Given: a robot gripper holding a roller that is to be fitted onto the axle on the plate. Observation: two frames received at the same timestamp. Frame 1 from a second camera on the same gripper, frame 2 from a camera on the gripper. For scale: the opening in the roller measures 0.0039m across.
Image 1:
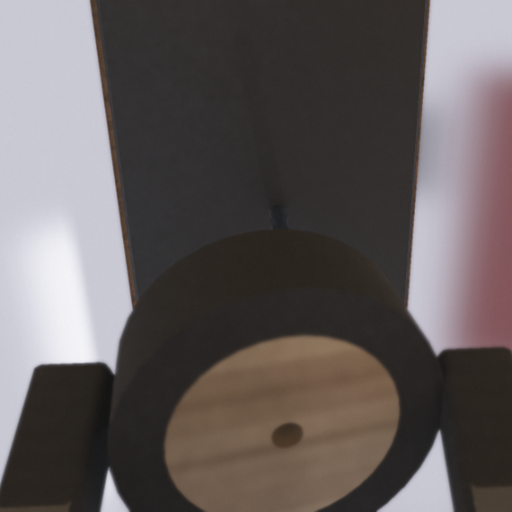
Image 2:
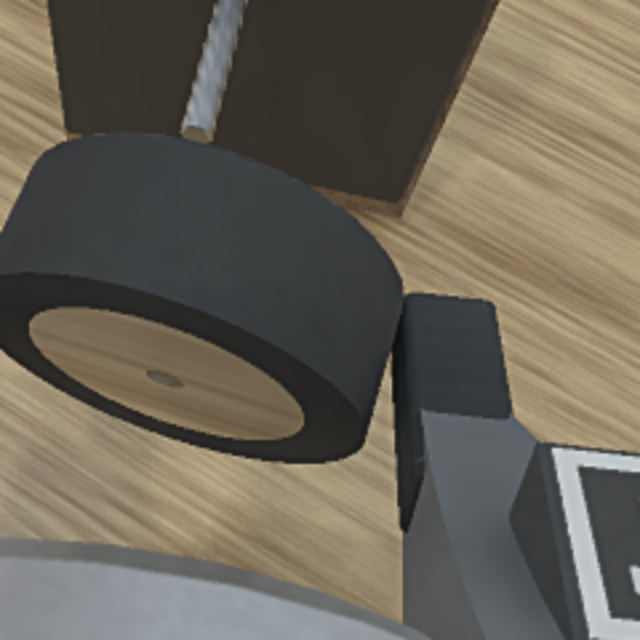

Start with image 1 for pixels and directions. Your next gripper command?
Tilt the roller's rear end 6° left, pivoting on its leading end. Shift the roller 0.50 cm right. Then guide it straight on.
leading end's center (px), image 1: (266,355)
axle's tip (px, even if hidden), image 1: (292,301)
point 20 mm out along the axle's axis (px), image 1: (306,383)
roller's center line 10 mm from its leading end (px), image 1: (279,403)
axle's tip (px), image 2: (195,136)
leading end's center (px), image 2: (215,245)
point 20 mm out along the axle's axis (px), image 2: (152,300)
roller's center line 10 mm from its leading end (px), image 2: (183,329)
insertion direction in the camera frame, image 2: [0.20, -0.88, 0.43]
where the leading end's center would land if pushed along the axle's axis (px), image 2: (239,144)
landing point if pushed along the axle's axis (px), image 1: (262,306)
